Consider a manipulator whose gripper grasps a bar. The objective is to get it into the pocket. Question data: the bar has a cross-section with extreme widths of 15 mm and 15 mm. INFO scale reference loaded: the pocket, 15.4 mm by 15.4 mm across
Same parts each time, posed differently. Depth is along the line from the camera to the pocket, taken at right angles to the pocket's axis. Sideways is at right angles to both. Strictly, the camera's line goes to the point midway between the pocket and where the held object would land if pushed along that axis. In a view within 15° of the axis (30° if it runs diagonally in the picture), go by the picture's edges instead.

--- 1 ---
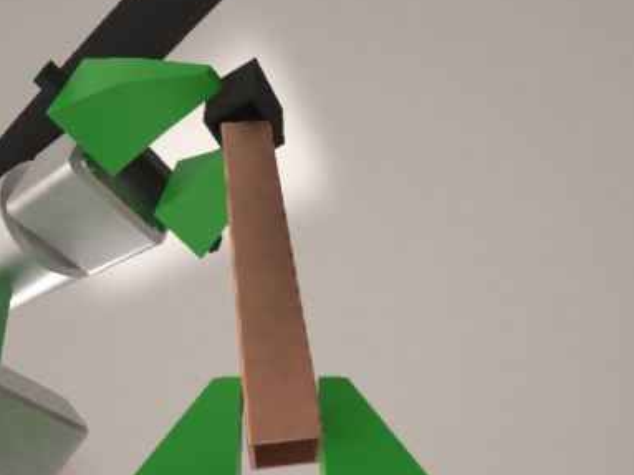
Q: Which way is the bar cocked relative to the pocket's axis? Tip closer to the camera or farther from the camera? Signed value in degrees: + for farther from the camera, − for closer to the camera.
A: -3
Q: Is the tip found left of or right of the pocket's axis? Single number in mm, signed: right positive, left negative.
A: 0.8
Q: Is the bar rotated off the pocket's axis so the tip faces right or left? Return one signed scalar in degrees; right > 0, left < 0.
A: -6
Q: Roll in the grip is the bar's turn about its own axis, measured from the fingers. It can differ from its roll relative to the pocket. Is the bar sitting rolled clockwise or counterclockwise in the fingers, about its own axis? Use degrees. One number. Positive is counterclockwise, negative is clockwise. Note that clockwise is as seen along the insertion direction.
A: 0
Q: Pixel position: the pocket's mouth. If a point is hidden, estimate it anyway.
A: [244, 133]
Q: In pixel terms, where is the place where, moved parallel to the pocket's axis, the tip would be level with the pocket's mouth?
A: [247, 137]
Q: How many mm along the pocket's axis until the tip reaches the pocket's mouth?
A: 4.0 mm

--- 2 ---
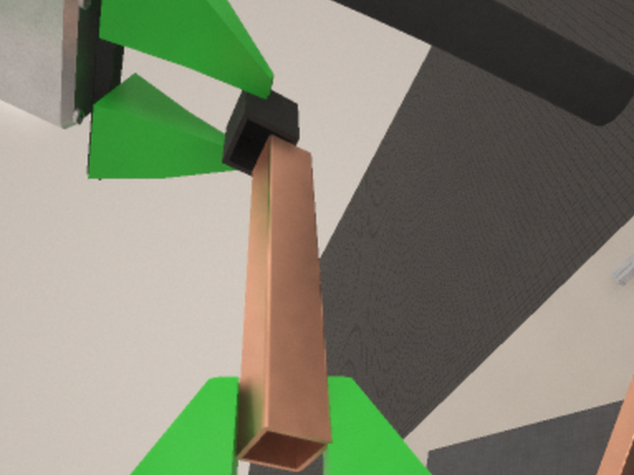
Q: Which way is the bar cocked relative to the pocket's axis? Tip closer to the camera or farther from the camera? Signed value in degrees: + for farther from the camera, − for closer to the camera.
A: 0
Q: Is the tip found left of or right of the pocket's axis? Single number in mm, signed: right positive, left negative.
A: 7.1
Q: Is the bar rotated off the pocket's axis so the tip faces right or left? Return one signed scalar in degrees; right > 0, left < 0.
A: 0
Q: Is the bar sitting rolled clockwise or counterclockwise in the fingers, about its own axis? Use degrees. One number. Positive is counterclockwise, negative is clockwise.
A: -26
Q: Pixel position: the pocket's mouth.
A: [259, 151]
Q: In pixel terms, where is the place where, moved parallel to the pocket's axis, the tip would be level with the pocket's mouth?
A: [281, 162]
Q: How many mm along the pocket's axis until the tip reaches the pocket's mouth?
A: 0.6 mm

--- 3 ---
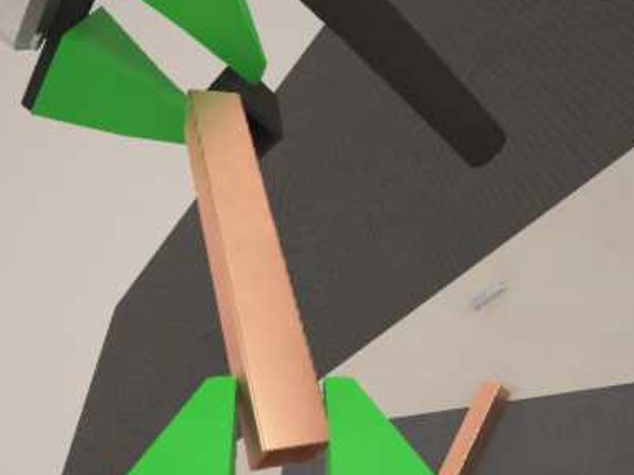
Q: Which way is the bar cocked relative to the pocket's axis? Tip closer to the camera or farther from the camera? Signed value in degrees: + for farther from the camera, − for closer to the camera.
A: -7
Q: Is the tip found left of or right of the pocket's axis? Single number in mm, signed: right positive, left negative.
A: -8.6
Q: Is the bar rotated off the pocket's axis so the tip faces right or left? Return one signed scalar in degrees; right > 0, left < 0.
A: -8
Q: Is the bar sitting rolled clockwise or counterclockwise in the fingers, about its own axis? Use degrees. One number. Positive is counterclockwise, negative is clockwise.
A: -14
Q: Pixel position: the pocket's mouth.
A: [241, 138]
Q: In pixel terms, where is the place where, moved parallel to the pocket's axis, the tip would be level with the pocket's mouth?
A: [211, 111]
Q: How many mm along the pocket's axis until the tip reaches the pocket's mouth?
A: 2.2 mm

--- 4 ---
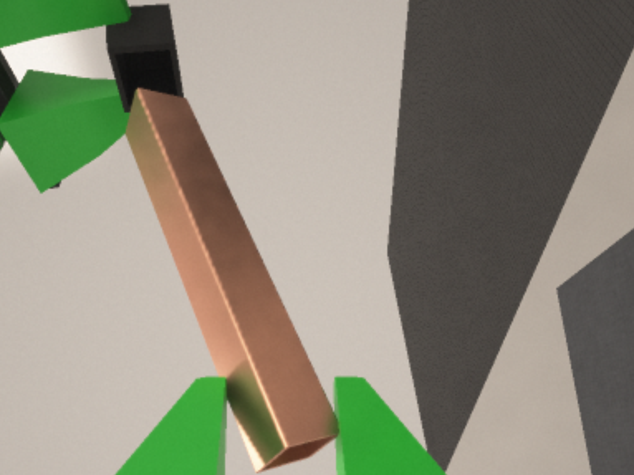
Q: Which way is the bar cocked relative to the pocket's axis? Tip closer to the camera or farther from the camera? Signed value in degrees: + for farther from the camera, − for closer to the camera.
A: -6
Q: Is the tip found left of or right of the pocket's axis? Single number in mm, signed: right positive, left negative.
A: 1.3
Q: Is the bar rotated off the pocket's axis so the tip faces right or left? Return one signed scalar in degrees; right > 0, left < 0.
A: -13
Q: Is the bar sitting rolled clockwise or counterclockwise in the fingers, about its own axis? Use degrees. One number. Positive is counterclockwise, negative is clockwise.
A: -29
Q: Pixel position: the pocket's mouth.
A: [148, 79]
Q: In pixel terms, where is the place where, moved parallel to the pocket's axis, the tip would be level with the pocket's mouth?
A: [153, 86]
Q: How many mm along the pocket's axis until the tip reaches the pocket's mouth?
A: 15.8 mm

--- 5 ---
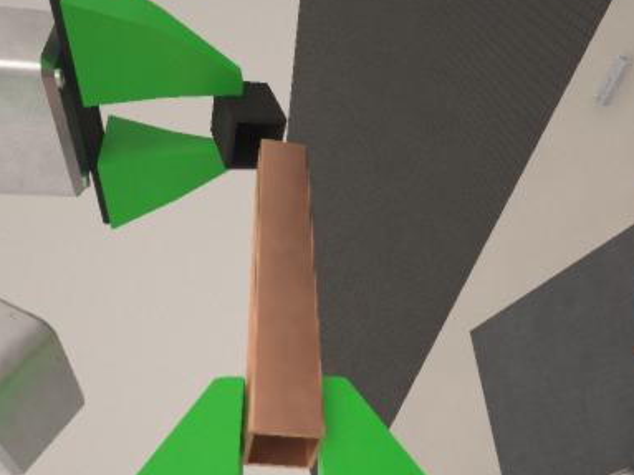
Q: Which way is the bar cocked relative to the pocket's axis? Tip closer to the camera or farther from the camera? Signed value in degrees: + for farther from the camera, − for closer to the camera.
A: 12
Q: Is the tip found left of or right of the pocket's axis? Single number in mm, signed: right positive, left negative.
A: 4.8
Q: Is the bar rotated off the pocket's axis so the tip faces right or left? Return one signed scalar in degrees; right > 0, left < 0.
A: 14
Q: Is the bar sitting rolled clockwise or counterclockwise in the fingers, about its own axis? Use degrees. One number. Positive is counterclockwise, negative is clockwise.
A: -9
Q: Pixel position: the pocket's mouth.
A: [255, 144]
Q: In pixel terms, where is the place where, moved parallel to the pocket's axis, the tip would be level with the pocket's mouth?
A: [269, 140]
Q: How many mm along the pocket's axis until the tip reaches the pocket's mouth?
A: 13.2 mm

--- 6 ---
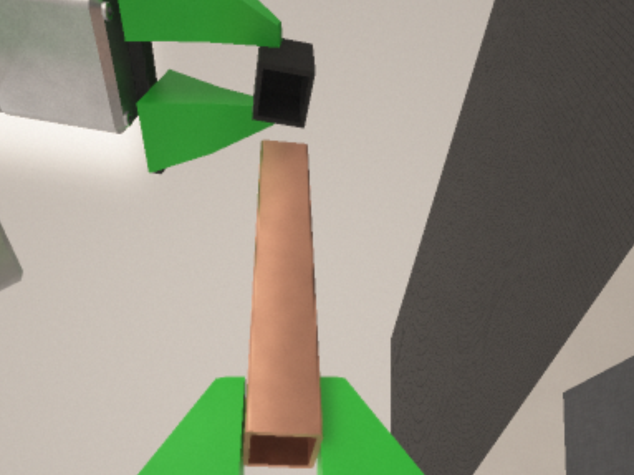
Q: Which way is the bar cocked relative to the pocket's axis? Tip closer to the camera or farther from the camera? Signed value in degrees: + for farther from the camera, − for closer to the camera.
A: 0
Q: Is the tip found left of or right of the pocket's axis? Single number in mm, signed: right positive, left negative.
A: -0.2
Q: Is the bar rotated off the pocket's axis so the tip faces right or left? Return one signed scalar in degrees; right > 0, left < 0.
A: 0
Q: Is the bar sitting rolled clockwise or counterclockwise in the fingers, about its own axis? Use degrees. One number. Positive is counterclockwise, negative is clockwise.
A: -5
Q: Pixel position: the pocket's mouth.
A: [282, 96]
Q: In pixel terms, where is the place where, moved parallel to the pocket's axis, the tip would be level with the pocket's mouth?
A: [282, 126]
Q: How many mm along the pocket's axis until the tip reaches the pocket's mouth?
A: 23.8 mm

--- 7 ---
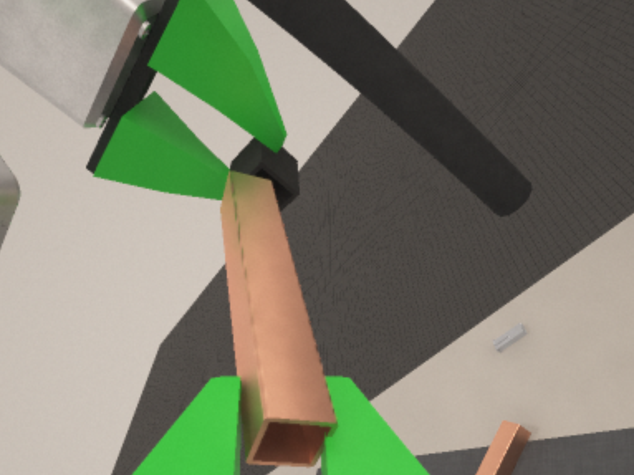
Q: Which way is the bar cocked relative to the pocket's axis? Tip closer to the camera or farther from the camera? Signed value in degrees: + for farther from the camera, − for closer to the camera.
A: 8
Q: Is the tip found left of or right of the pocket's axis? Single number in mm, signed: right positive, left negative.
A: -6.3
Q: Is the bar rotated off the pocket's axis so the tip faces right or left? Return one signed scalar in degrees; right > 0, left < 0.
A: -7
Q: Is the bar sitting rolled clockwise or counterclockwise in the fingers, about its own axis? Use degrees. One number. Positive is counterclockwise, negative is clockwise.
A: -17
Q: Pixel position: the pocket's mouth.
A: [263, 195]
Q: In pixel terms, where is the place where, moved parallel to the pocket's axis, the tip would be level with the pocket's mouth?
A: [246, 178]
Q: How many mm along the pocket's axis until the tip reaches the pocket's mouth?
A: 10.9 mm

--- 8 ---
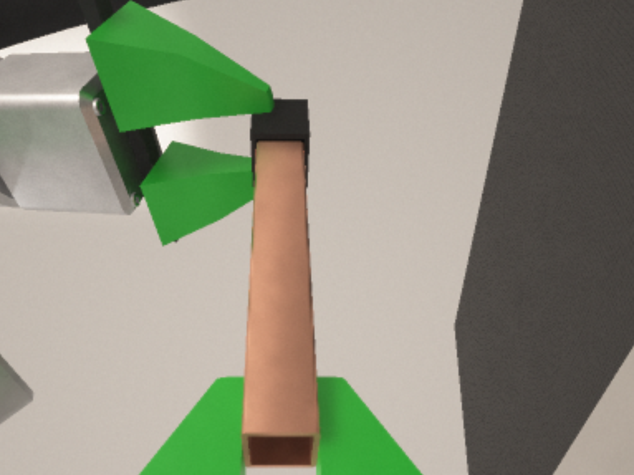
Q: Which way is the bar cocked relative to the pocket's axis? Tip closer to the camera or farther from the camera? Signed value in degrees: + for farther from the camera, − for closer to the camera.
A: 0
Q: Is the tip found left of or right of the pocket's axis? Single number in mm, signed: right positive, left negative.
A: 0.0
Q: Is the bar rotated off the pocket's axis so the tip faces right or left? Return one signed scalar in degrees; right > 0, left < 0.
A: 0
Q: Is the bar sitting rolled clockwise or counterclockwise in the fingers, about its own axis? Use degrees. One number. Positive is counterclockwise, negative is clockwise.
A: 0
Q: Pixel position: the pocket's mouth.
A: [280, 161]
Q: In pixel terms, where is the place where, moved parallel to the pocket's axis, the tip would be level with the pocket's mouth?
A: [280, 161]
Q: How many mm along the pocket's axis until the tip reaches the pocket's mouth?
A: 1.2 mm
